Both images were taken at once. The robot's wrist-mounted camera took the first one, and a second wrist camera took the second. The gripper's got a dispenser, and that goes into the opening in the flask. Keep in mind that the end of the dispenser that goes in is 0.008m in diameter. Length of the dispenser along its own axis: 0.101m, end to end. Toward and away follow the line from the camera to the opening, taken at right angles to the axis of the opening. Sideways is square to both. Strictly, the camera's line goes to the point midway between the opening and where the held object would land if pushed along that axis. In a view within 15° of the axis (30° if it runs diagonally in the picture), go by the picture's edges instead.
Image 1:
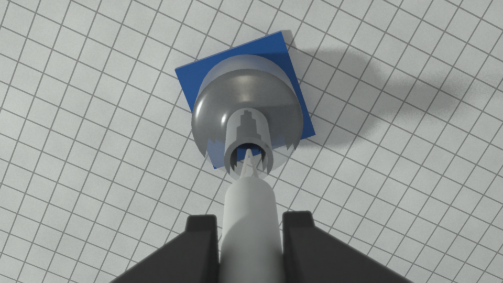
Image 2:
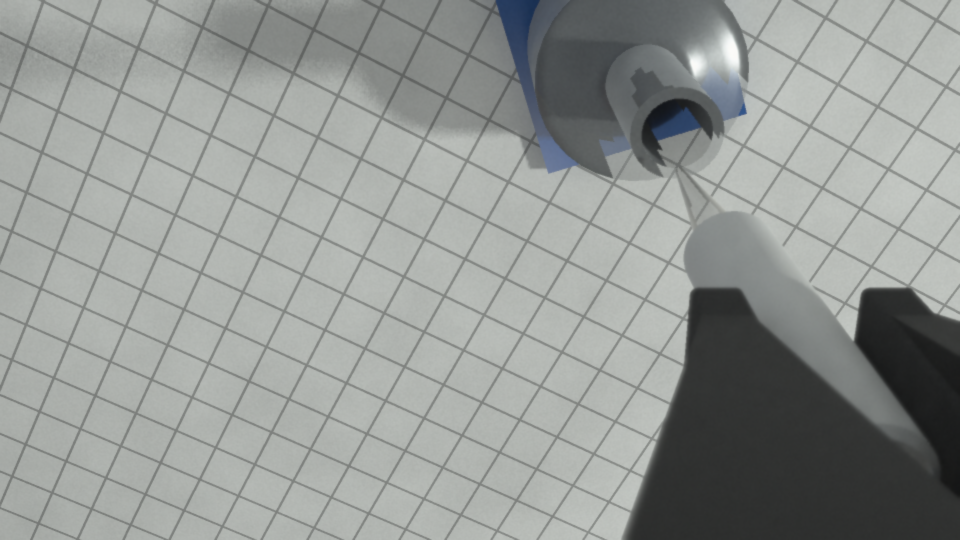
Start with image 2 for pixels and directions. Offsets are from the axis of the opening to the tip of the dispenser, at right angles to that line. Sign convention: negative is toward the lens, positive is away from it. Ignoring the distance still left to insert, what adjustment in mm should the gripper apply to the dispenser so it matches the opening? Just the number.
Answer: -4.4

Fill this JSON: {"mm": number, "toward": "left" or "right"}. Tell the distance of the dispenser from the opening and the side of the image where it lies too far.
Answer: {"mm": 3.1, "toward": "left"}

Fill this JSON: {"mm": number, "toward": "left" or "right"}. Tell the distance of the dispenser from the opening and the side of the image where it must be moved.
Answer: {"mm": 3.1, "toward": "right"}

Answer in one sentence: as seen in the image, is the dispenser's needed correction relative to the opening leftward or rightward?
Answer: Its needed correction is rightward.
